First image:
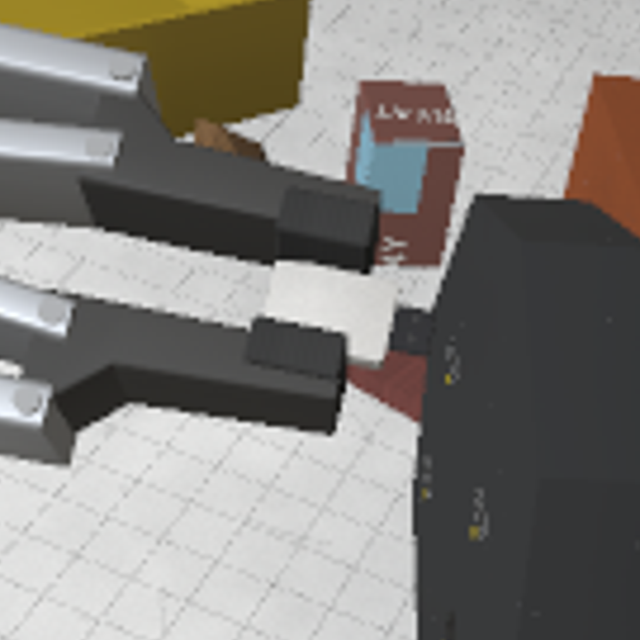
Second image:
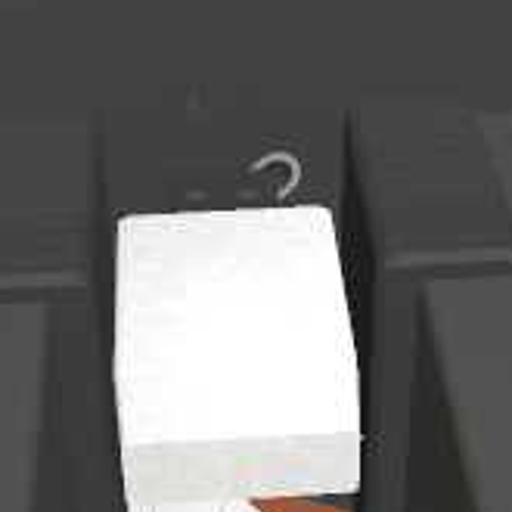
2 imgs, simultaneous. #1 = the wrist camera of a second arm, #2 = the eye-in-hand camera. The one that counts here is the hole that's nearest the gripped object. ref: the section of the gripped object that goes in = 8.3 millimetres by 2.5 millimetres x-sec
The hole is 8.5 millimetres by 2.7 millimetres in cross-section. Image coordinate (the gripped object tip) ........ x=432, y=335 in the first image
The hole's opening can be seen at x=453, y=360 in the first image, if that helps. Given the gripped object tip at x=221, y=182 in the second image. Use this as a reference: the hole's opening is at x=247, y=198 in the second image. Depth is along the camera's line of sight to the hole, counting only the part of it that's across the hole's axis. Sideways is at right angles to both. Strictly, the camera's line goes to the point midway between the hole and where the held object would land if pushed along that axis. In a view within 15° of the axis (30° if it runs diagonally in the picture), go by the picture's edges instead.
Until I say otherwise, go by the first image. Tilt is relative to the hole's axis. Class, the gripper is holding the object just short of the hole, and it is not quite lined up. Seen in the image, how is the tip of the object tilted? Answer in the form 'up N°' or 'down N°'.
down 8°
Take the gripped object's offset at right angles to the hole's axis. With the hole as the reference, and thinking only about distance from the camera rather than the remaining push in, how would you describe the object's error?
Closer to the camera than the target
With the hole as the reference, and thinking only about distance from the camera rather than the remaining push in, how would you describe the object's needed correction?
Further from the camera
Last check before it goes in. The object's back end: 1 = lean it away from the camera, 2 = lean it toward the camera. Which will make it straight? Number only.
2
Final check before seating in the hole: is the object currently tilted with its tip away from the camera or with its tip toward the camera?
It is tilted with its tip 10° toward the camera.
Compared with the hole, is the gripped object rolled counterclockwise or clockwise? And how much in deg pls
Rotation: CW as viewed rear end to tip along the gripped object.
Clockwise, 34°
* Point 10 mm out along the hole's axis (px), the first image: x=395, y=357
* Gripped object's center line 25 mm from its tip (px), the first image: x=288, y=305
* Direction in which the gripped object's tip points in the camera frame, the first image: [0.97, 0.21, -0.08]
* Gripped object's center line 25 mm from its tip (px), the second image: x=239, y=424
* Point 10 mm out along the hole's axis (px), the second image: x=281, y=261
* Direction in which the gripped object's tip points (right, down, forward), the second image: [-0.08, -0.60, 0.80]
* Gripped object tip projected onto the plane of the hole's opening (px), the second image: x=207, y=155
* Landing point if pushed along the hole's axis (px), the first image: x=458, y=336
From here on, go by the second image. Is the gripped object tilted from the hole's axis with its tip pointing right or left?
Right
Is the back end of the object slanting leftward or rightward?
It slants leftward.
